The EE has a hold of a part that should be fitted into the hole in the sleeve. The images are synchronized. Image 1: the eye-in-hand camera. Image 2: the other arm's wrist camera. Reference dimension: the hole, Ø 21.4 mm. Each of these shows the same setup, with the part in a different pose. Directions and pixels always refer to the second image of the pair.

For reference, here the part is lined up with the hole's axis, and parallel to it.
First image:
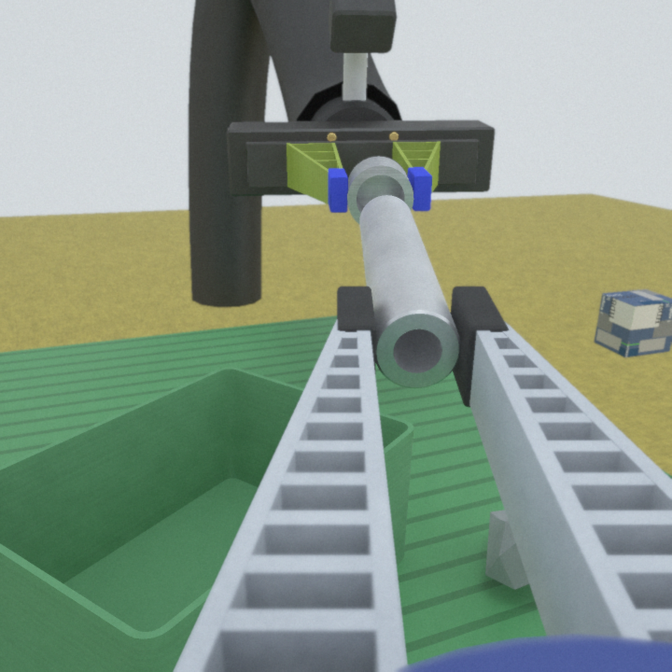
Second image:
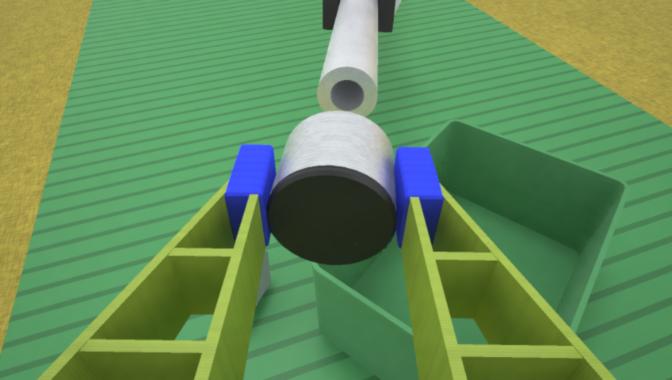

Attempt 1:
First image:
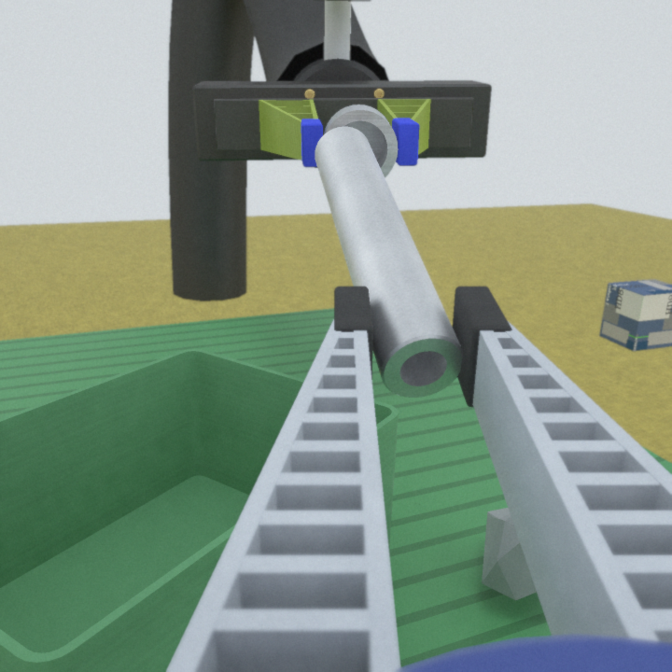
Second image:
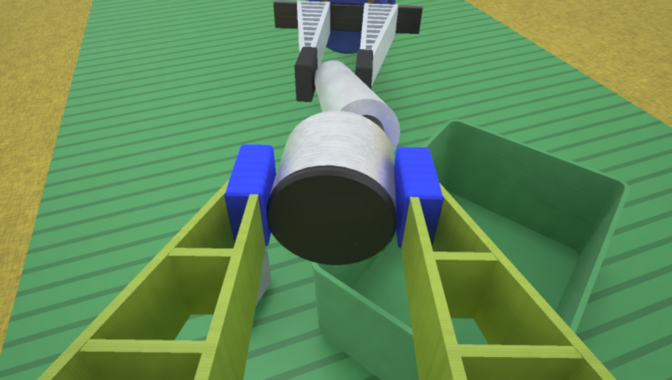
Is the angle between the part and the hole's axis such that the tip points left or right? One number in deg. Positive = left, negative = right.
-9
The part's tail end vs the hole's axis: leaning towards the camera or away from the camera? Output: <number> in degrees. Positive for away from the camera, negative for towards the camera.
18
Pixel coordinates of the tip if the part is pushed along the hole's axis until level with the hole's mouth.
(363,159)

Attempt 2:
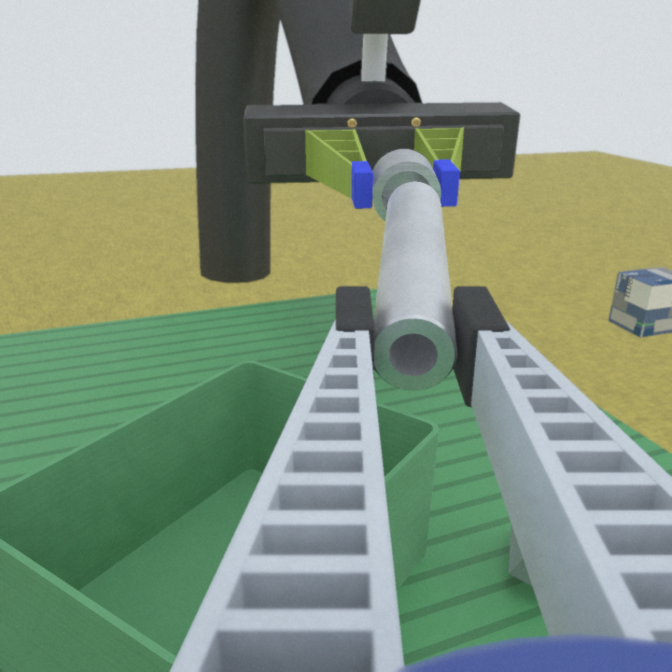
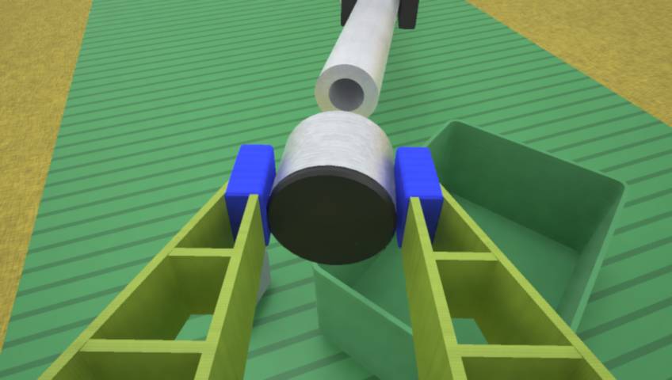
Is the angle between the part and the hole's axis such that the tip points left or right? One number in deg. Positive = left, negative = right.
6
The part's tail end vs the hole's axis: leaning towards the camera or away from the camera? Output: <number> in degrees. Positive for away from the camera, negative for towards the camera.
-1
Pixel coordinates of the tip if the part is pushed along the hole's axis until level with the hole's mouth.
(339,147)
